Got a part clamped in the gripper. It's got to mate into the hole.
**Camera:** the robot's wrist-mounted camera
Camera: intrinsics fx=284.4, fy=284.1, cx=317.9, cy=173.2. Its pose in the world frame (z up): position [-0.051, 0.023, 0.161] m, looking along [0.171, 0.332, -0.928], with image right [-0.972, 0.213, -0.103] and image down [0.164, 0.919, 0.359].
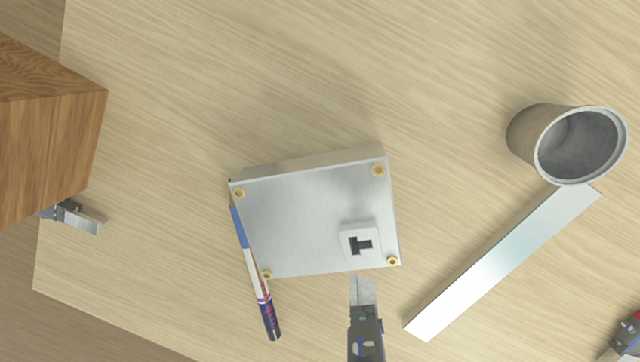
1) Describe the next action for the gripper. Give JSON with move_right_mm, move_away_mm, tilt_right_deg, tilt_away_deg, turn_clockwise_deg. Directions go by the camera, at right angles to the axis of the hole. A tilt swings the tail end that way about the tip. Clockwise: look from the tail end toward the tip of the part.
{"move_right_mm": 0.2, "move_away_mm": 0.0, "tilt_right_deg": 0, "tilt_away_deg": 0, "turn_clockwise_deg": 0}
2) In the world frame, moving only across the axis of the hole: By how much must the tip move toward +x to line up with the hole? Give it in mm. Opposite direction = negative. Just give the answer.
-0.2
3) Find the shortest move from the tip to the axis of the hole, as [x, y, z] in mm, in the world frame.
[-0.2, 0.0, 0.0]
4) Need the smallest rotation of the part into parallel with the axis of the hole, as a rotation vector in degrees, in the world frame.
[0, 0, 0]
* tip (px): (362, 281)
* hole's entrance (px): (361, 245)
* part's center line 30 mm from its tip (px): (366, 342)
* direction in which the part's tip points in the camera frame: [0.10, -0.36, 0.93]
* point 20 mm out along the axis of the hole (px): (362, 271)
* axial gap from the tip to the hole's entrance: 26.6 mm
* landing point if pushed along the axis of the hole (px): (360, 245)
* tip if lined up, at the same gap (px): (363, 281)
